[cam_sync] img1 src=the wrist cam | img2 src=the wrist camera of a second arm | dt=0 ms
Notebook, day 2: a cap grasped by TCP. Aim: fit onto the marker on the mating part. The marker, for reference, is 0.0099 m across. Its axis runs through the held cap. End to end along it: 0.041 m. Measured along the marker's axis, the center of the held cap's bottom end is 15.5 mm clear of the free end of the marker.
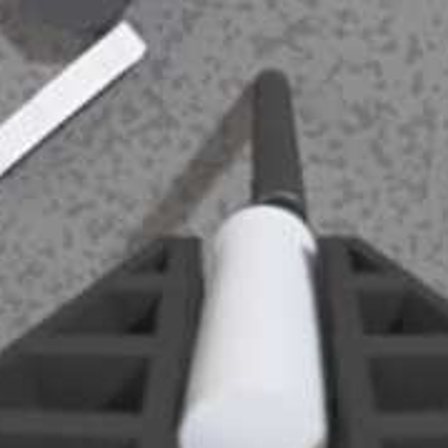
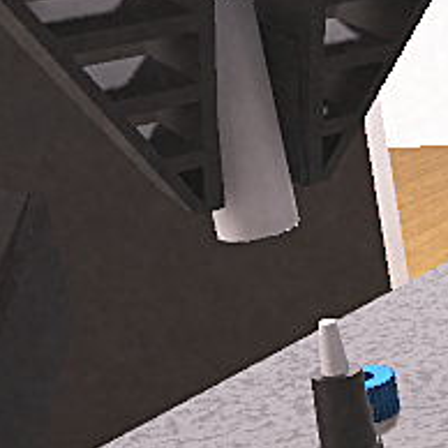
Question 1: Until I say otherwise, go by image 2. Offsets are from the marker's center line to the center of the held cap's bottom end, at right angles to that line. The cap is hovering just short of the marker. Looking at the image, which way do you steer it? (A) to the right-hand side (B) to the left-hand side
A
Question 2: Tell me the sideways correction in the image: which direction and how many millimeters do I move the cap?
Right, 9 mm
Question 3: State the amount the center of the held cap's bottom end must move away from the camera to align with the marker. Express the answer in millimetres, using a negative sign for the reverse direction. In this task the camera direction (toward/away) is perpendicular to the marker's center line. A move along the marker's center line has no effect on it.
-10
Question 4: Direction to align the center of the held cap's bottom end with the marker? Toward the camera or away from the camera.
Toward
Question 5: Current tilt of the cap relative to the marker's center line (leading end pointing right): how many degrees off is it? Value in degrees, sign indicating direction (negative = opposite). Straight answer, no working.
2
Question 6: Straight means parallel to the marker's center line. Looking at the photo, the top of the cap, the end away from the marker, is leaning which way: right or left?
left
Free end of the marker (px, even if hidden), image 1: (282, 275)
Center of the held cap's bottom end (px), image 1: (264, 250)
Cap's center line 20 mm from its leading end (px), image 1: (259, 327)
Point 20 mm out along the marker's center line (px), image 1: (286, 342)
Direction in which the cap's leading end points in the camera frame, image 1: [0.03, -0.49, 0.87]
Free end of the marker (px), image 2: (327, 321)
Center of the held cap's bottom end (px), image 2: (258, 229)
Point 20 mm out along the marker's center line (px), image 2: (306, 207)
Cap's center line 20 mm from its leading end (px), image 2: (234, 117)
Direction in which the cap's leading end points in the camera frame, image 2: [0.19, 0.95, 0.25]
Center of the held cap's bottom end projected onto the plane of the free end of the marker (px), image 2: (274, 314)
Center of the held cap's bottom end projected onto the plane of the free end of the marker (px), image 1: (263, 206)
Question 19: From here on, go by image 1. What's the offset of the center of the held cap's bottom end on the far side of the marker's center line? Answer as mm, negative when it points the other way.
-13
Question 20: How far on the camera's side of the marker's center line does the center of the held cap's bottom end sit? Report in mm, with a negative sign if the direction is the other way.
13
